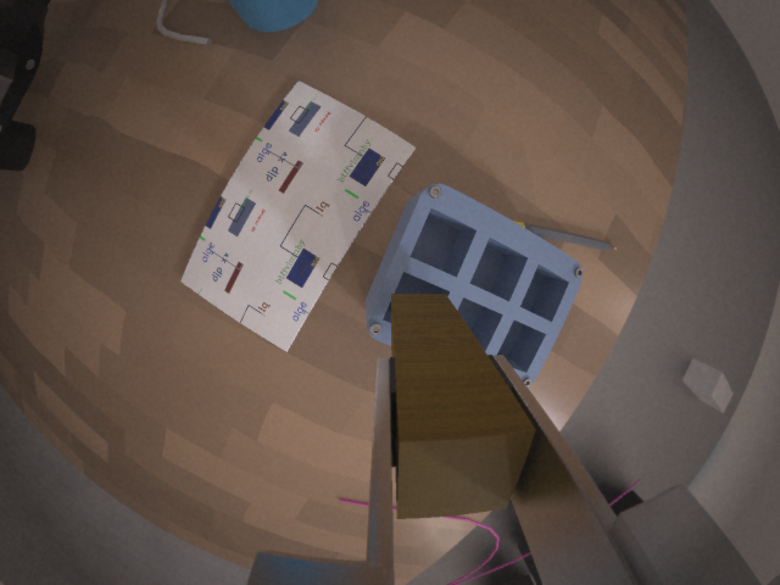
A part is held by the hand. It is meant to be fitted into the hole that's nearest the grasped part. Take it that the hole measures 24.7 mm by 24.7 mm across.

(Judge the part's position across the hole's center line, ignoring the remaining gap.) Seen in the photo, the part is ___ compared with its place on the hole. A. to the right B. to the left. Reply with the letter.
B
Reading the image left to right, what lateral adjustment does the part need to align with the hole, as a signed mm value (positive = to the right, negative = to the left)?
+1 mm
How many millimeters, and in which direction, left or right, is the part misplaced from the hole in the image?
1 mm, left
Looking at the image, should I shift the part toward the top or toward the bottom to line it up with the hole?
Shift it toward the top of the image.
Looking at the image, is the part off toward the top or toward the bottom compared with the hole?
It's off toward the bottom of the image.
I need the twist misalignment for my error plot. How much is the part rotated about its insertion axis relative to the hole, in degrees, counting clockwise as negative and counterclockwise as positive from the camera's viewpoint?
24°
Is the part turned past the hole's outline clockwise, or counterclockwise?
counterclockwise
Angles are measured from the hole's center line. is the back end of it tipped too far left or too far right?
left
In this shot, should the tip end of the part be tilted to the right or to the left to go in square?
It should be tilted to the left.
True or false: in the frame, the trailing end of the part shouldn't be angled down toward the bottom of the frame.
True
